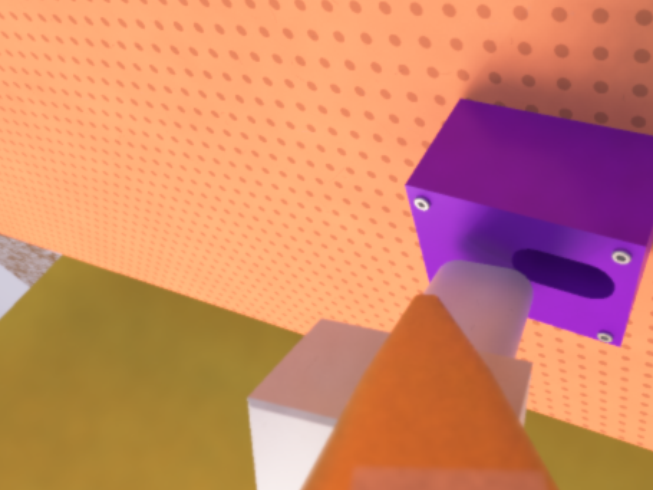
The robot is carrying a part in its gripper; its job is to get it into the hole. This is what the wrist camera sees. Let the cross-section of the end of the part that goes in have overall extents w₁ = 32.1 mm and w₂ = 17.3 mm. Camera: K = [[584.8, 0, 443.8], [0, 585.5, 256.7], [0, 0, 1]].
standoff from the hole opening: 9.0 mm
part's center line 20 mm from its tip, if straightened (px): [458, 340]
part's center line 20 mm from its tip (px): [468, 319]
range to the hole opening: 18.2 cm
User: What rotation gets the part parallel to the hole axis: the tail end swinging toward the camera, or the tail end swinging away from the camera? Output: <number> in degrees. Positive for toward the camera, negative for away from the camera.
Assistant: -31.3
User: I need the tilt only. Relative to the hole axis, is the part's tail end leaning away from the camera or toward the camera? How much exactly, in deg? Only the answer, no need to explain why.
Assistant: toward, 31.3°
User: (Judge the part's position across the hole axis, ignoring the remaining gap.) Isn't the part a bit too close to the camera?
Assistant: No
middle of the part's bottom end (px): [483, 288]
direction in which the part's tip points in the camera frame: [0.27, -0.40, 0.88]
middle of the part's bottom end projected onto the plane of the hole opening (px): [493, 267]
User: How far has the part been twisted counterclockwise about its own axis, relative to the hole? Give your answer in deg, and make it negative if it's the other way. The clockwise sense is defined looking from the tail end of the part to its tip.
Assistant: 0.2
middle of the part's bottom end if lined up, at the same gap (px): [552, 297]
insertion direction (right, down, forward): [0.41, -0.76, 0.50]
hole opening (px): [561, 274]
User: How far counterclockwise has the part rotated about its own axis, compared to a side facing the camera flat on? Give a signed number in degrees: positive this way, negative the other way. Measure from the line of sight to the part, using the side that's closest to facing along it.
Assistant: 17.2
